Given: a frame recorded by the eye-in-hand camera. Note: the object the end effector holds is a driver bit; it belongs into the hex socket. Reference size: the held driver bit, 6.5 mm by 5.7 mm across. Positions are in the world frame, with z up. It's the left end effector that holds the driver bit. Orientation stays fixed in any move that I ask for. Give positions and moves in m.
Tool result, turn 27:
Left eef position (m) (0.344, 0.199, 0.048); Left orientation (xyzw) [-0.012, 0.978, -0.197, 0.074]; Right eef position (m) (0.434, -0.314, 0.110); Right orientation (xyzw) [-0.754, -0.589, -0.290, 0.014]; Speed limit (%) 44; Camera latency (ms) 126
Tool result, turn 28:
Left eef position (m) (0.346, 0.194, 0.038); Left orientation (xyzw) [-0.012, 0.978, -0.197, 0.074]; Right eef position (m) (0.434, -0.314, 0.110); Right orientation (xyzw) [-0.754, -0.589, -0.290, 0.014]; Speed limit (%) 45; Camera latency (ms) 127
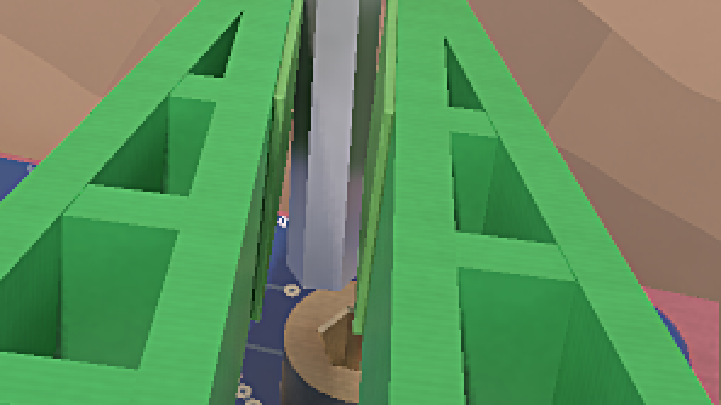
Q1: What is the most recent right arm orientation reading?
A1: [-0.754, -0.589, -0.290, 0.014]

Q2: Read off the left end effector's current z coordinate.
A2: 0.038
